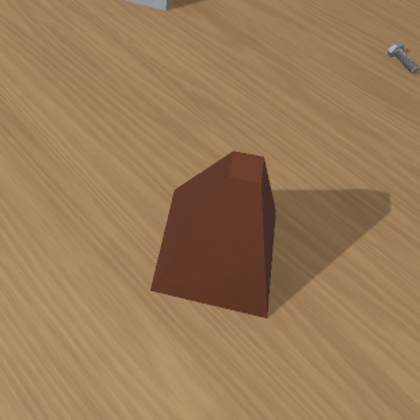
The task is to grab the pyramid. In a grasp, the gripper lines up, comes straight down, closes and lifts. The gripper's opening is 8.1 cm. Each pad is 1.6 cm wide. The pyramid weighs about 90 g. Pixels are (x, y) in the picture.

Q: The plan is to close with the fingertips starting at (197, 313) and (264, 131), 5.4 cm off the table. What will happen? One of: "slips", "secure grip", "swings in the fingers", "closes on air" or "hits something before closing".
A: secure grip
